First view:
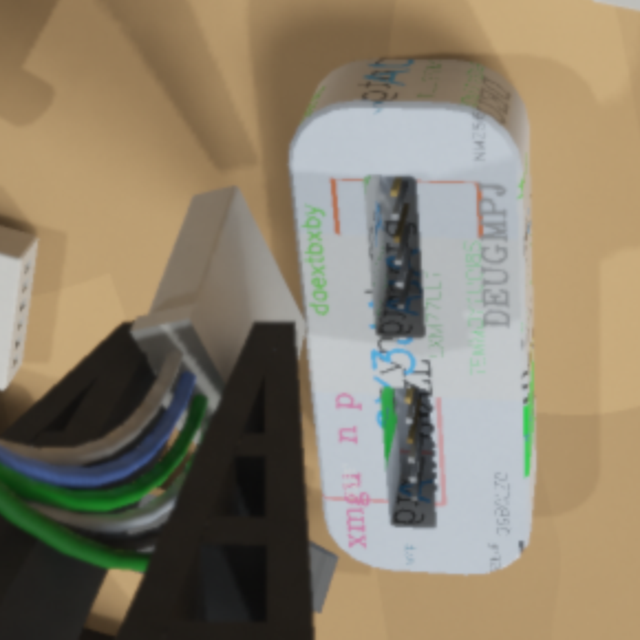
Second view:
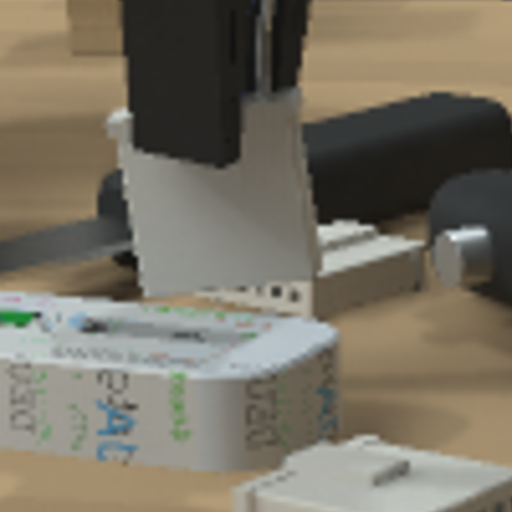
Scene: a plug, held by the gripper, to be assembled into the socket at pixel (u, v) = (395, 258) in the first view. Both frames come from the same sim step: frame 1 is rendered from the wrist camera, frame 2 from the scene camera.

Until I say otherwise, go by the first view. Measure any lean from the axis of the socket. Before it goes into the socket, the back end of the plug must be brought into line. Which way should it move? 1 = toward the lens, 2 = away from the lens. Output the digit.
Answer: 1
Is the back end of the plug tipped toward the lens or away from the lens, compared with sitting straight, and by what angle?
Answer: Away from the lens, 5°
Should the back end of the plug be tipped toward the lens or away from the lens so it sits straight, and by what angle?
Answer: Toward the lens, 5°
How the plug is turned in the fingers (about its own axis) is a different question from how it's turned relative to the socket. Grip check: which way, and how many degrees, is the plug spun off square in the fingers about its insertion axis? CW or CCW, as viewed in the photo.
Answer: CCW 16°
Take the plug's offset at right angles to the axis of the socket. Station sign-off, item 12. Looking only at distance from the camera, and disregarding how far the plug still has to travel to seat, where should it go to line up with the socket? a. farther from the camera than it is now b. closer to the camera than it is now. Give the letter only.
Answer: b
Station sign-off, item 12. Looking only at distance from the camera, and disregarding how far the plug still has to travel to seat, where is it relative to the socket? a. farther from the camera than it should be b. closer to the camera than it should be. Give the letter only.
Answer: a
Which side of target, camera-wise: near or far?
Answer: Far.
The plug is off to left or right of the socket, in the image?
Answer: Left
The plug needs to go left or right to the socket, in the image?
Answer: Right
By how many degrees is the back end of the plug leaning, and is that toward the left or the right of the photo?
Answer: 5°, toward the right.
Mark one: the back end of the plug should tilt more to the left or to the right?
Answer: left
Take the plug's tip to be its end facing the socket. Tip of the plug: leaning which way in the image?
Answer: Left
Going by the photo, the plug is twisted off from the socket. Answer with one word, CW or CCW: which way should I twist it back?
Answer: CW
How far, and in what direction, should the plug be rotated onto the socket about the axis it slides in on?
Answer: 15 degrees clockwise
